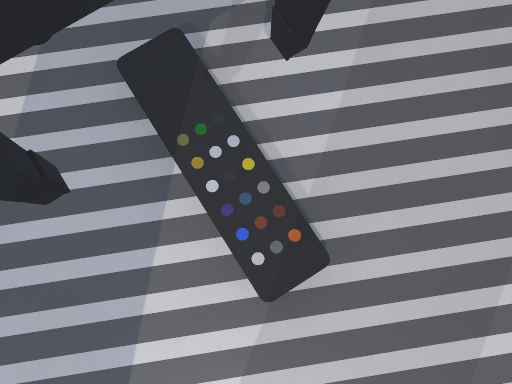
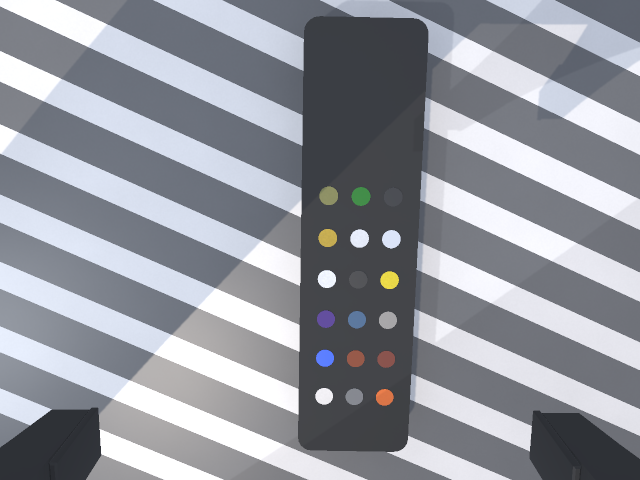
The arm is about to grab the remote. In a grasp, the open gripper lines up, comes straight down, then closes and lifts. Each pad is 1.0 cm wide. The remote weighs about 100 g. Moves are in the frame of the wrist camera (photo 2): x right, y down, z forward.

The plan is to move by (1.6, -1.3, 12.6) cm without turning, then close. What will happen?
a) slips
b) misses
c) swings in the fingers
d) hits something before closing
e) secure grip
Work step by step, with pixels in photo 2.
Open fingertips: (251, 302) and (466, 304)
Their height above the table: 1.4 cm
Way in: clear.
The fingers overlap it by 0.4 cm from their tips.
Width at the pads: 4.3 cm
Once gripped, the pads press on it head-on.
Weight: about 100 g
Center of mass: (357, 244), 2.4 cm horizontally from the middle of where it's gripped
The pads can hold that.
Answer: e

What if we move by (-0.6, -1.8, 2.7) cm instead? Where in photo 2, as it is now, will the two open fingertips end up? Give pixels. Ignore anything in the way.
(113, 322) and (466, 325)

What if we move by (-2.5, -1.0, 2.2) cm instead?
(25, 359) and (392, 362)

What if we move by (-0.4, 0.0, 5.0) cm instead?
(147, 376) and (454, 378)
